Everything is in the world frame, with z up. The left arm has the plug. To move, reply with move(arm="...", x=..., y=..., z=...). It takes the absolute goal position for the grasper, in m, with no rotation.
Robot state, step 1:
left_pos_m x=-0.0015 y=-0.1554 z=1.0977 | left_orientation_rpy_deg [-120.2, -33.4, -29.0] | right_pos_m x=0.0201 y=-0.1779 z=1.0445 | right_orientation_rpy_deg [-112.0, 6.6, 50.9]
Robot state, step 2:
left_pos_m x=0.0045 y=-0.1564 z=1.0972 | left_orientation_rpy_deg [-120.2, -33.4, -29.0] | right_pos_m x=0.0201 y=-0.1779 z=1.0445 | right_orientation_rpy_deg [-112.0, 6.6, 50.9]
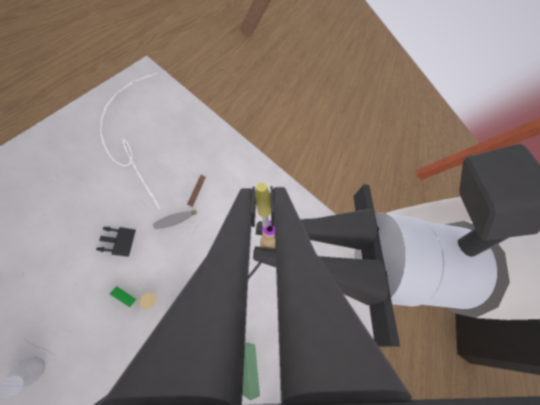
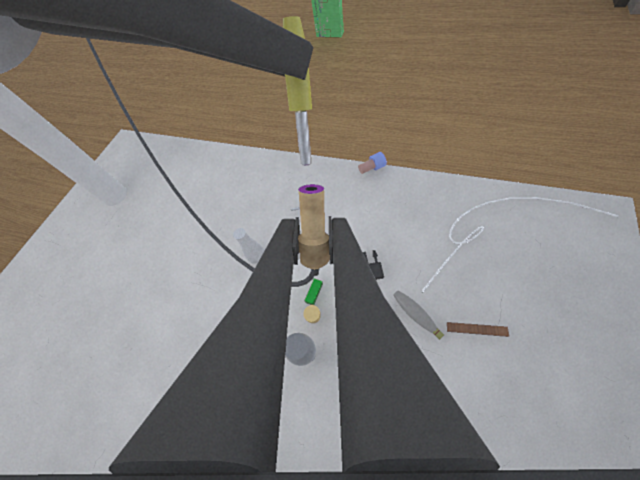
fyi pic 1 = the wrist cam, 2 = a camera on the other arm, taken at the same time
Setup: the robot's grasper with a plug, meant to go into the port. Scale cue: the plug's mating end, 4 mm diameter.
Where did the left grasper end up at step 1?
x=-0.0015 y=-0.1554 z=1.0977
